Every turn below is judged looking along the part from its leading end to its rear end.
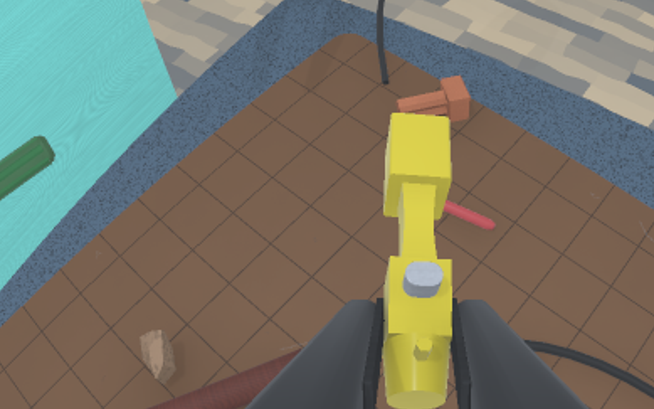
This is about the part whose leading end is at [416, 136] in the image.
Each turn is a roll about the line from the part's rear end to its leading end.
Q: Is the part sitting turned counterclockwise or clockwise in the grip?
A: Counterclockwise

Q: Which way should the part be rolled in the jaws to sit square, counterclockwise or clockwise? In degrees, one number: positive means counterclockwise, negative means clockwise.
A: -7
